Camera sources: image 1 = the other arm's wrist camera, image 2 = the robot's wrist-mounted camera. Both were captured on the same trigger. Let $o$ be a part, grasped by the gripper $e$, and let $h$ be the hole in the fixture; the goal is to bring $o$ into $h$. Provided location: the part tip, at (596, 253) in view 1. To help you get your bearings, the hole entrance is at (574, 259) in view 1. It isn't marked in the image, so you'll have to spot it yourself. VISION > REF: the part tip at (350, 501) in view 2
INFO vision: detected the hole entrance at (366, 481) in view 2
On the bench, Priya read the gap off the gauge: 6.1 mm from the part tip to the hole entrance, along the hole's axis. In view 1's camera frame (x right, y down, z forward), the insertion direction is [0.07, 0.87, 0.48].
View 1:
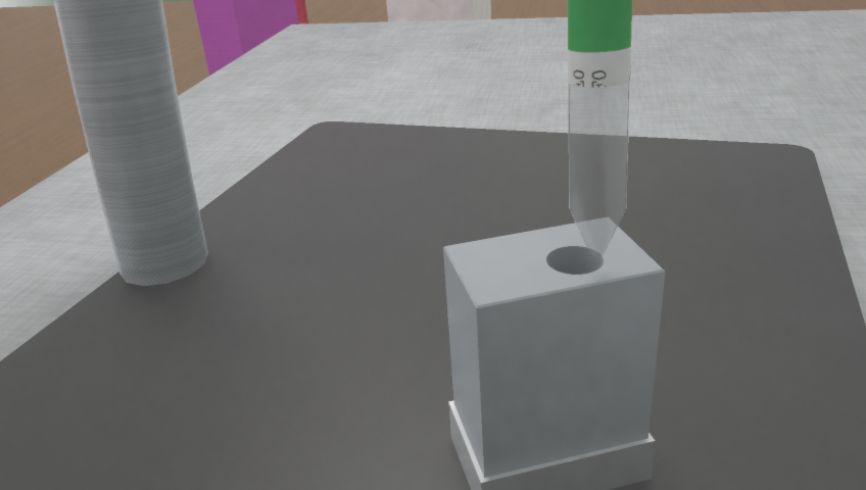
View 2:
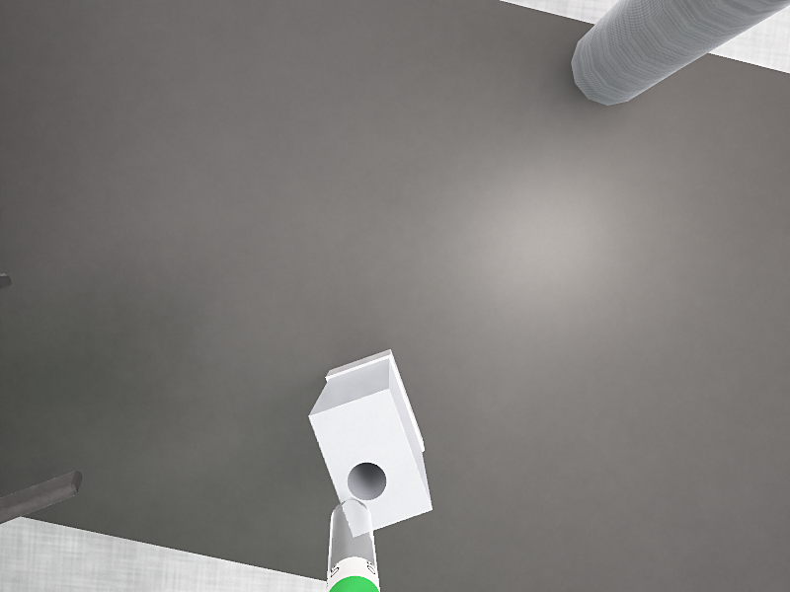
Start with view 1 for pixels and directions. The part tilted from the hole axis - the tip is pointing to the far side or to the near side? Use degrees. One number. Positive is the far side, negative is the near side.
-6

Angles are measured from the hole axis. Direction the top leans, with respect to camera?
Away from the camera.

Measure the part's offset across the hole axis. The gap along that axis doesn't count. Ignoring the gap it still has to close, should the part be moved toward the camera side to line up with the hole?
No

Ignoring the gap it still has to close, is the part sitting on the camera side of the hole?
Yes

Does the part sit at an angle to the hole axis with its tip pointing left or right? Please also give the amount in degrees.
right, 2°

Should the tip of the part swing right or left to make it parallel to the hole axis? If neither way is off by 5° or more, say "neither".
neither
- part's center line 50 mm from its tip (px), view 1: (598, 82)
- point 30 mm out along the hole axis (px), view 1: (577, 169)
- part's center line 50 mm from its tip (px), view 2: (352, 581)
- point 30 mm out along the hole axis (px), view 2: (362, 520)
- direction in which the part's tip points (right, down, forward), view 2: [-0.11, -0.04, 0.99]
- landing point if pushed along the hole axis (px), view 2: (351, 494)
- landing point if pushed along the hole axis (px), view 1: (596, 270)

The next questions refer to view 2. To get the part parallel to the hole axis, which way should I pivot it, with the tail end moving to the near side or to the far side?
far side

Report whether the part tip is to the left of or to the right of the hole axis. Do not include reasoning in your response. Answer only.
left

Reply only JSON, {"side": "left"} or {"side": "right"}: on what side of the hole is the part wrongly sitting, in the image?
{"side": "left"}
